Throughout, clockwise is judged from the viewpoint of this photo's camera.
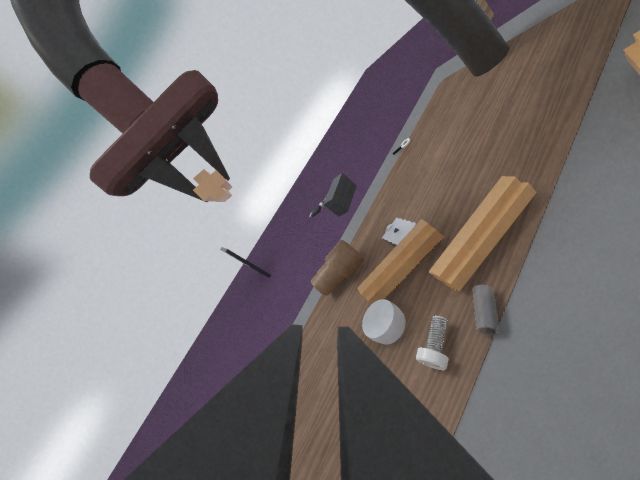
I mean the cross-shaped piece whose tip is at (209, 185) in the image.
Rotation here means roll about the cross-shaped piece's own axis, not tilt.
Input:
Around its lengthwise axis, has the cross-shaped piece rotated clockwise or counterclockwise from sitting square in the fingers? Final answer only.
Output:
clockwise
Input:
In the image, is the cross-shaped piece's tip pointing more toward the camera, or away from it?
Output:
toward
